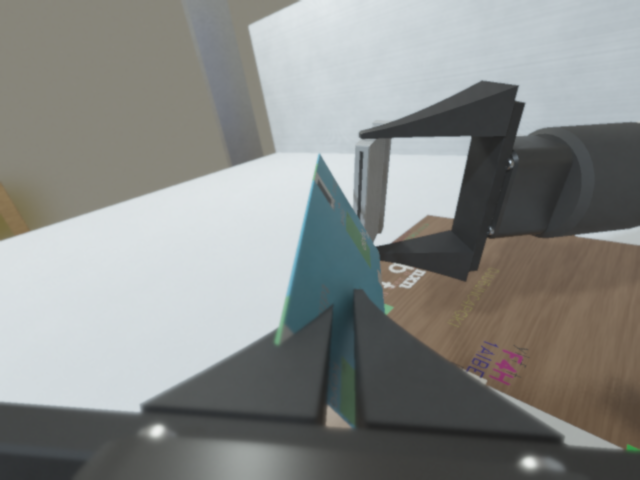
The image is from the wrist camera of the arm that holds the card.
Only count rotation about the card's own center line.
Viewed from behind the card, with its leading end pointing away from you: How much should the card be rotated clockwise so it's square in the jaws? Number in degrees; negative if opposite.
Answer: 28.9
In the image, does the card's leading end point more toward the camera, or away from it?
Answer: Away
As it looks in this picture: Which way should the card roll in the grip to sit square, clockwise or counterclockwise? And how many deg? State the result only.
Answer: Clockwise, 28.9°
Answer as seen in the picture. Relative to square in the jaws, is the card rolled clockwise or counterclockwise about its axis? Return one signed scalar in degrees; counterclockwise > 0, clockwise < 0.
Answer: 28.9
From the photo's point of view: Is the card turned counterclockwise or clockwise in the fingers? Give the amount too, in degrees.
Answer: Counterclockwise, 28.9°
